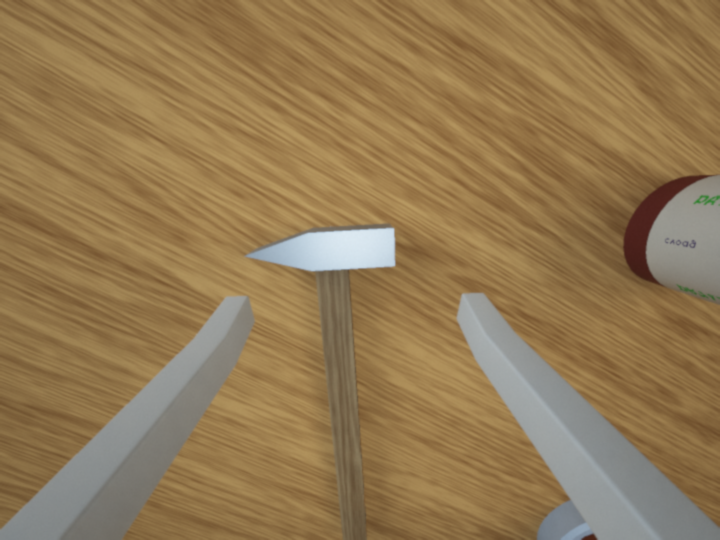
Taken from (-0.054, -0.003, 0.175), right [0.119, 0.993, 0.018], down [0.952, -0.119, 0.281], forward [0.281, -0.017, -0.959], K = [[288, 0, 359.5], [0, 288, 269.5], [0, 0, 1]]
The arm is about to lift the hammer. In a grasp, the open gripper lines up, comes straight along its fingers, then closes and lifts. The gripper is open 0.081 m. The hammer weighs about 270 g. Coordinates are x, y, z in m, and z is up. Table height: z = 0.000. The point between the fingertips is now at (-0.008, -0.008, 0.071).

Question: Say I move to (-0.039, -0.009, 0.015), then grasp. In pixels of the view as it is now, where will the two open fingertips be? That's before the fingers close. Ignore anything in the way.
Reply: (272, 215) and (420, 214)

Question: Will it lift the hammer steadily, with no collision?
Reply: No
